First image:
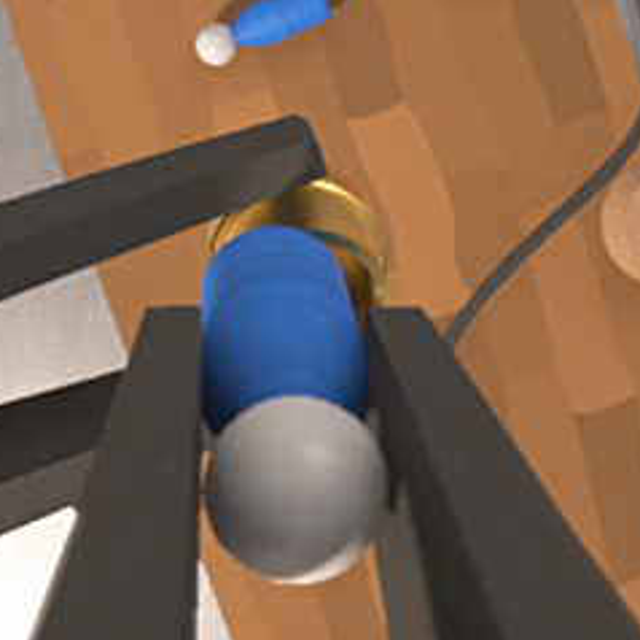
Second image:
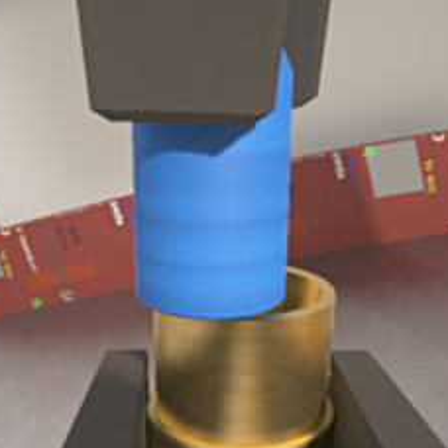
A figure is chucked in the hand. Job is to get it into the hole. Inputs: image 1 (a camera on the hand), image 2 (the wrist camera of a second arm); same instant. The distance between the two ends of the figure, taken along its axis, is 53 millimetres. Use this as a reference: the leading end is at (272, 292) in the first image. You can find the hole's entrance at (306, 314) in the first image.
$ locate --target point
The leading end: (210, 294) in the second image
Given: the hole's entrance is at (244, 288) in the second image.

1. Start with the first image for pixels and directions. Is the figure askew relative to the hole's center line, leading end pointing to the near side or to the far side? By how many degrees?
0°
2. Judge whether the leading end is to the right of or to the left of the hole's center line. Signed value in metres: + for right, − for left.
-0.004
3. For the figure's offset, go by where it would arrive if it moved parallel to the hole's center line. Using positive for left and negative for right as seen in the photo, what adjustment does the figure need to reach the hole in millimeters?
-4 mm
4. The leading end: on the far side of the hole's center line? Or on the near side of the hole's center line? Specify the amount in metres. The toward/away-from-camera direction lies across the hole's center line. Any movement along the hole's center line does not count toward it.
0.004 m to the near side
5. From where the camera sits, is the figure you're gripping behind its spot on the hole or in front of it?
In front
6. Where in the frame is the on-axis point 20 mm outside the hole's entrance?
(320, 387)
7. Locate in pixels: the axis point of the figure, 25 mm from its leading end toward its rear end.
(283, 384)
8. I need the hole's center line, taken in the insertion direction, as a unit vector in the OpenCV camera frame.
[0.02, -0.44, 0.90]
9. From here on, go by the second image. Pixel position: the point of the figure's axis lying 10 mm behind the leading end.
(210, 213)
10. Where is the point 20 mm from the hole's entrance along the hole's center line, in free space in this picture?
(248, 126)
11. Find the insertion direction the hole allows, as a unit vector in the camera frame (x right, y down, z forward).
[0.00, 0.88, 0.48]
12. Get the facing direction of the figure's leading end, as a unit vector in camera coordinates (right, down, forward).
[0.00, 0.88, 0.48]
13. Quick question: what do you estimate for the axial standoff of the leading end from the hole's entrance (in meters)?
0.000
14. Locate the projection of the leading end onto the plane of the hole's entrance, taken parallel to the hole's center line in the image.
(210, 296)
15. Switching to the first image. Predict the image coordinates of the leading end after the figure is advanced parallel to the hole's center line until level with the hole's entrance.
(272, 292)
